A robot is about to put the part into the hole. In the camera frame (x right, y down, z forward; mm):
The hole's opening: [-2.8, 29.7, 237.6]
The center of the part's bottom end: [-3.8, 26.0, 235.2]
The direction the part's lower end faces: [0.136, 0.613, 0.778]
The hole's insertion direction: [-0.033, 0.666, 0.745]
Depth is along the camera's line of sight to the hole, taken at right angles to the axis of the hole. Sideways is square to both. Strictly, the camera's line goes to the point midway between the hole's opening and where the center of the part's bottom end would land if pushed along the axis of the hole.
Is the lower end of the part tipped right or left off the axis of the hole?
right
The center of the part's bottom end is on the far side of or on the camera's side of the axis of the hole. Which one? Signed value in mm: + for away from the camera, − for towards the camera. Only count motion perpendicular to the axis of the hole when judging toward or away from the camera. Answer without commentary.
+1.1
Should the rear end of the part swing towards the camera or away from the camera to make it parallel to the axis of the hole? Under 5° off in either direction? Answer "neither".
neither
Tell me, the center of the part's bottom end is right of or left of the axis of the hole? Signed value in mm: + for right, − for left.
-1.2
